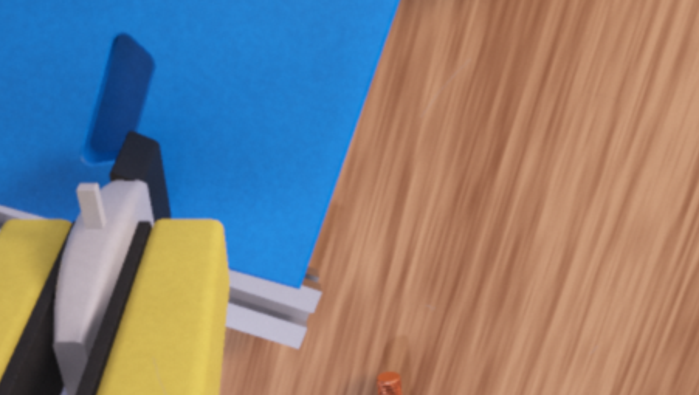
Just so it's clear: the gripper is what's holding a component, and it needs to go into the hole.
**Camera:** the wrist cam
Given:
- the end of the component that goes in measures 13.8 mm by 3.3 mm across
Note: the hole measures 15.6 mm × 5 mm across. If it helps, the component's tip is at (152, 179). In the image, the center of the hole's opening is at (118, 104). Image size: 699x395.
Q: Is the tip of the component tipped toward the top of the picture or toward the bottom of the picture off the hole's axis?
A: up
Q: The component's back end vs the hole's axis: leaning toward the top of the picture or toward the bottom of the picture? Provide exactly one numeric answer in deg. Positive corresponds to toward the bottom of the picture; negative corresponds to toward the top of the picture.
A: 18.9
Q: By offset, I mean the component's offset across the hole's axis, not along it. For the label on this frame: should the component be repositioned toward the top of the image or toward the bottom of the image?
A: Top
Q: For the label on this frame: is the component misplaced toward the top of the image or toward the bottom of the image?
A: Bottom
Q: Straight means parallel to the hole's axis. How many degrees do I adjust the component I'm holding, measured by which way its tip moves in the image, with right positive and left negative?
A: -8.2°
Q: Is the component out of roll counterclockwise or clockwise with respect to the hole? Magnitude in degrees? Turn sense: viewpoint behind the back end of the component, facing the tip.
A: 20.5 degrees counterclockwise
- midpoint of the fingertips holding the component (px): (119, 255)
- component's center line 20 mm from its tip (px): (108, 293)
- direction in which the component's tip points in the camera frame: [0.02, -0.60, 0.80]
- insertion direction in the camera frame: [-0.12, -0.31, 0.94]
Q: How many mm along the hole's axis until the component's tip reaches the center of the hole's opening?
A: Hard to tell from nearly end-on: about 0 to 10 mm. A side view would settle it.
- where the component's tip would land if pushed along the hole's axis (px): (154, 173)
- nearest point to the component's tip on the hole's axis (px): (115, 109)
